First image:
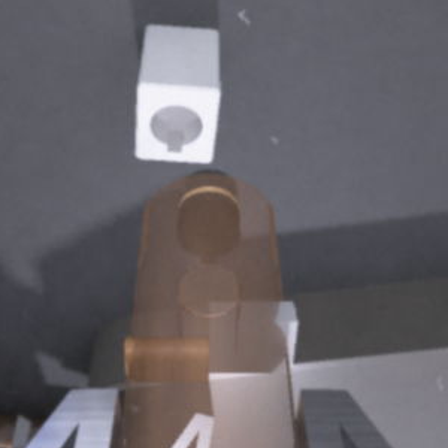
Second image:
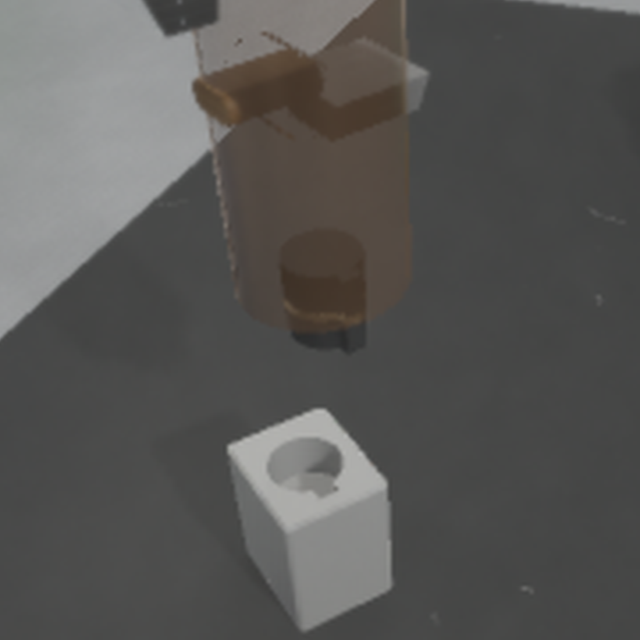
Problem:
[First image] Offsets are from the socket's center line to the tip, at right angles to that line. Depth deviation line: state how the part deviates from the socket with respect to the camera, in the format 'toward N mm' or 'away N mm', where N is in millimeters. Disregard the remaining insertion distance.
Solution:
toward 1.4 mm
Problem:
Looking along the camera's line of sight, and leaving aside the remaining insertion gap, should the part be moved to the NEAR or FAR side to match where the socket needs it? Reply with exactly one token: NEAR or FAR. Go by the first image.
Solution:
FAR
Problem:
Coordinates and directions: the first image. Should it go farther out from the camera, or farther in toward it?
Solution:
Farther out from the camera, 1.4 mm.
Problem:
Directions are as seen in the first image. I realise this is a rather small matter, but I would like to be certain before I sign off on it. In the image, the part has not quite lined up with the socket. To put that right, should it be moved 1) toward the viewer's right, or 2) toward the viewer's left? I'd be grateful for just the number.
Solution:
2
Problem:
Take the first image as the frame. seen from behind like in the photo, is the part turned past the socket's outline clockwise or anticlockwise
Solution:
anticlockwise
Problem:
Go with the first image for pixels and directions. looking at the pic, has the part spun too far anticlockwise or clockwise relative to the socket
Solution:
anticlockwise
